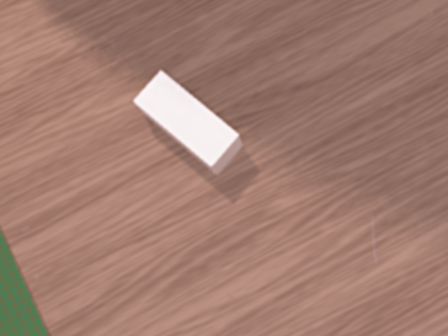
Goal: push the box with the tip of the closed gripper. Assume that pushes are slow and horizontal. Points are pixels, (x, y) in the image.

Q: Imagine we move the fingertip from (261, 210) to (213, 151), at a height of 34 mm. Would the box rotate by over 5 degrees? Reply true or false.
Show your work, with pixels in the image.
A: In the image, it goes mostly up.
The center of mass is at (189, 124). Projected to the push's height, it's at (187, 120).
The push's line passes through the center of mass.
Pushing up, through the center of mass, slides it with almost no turn.
Answer: false
